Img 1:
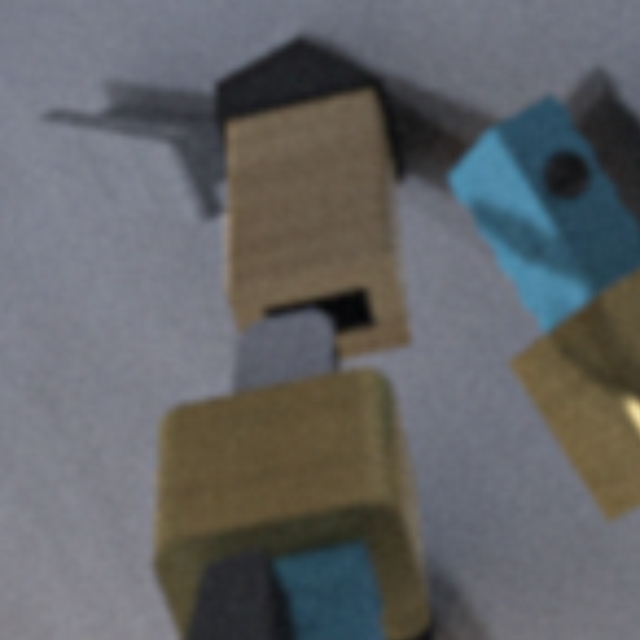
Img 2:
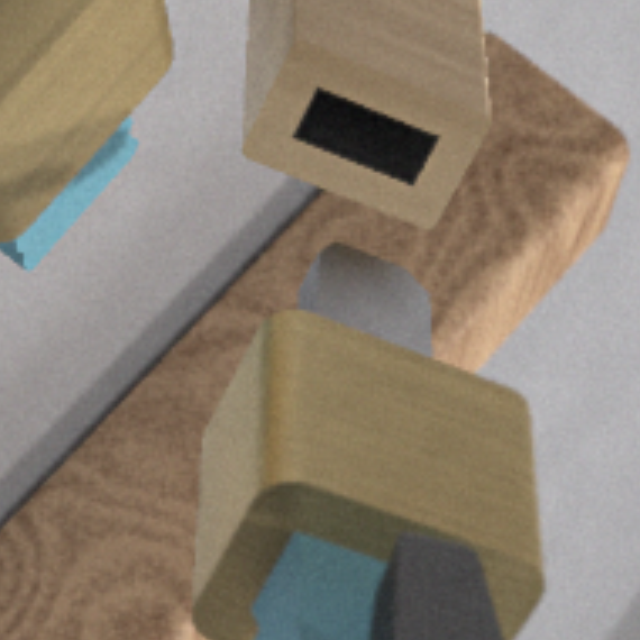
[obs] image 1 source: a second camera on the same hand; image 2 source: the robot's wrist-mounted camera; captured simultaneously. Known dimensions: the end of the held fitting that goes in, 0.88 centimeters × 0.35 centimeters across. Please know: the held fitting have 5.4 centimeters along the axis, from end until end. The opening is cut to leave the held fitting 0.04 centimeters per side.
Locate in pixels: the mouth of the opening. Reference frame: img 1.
x=320, y=317
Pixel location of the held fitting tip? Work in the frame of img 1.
x=285, y=325
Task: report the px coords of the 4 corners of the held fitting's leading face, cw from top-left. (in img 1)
x=253, y=322, x=312, y=309, x=318, y=329, x=259, y=342
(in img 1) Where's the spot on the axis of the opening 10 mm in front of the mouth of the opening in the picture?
x=323, y=379
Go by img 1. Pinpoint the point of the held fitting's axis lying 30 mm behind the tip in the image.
x=291, y=536
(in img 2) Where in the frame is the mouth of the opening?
x=366, y=137
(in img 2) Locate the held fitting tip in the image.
x=364, y=265
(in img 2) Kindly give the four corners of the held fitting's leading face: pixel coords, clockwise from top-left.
x=335, y=240, x=404, y=267, x=392, y=290, x=323, y=264
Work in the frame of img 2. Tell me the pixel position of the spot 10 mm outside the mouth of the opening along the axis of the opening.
x=367, y=213
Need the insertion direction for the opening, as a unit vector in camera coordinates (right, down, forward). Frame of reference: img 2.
[-0.02, -0.71, 0.70]
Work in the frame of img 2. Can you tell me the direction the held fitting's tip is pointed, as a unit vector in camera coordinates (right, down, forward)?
[-0.02, -0.72, 0.70]
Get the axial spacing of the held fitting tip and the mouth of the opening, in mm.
8 mm
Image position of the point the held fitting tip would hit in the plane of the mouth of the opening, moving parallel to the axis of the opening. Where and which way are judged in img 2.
x=363, y=204
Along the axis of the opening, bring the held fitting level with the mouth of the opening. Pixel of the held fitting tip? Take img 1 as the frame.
x=284, y=276
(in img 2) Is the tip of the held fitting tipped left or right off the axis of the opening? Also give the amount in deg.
0°
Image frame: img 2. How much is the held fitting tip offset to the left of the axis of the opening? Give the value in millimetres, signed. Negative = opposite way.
0
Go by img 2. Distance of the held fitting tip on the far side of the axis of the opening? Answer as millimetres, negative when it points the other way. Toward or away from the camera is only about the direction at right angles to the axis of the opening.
6
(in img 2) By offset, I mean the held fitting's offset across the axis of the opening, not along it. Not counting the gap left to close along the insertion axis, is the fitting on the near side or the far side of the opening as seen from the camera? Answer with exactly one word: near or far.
far
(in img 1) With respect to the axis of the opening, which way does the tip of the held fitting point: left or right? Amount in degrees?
0°
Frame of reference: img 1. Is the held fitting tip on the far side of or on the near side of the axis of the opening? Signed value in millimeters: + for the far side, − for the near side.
-5
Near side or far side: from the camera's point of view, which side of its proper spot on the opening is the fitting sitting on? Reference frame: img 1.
Near side
